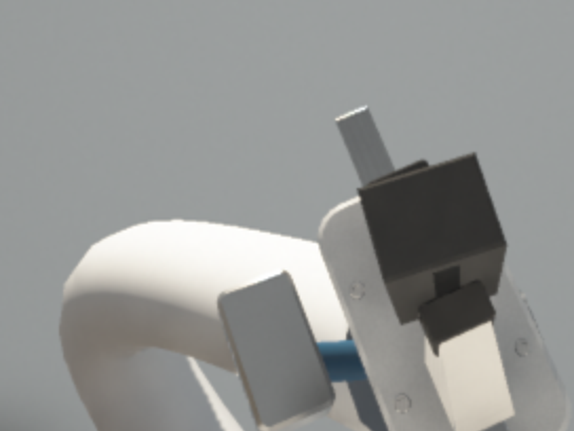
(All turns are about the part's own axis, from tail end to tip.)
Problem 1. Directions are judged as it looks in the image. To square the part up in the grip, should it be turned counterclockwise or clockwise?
counterclockwise
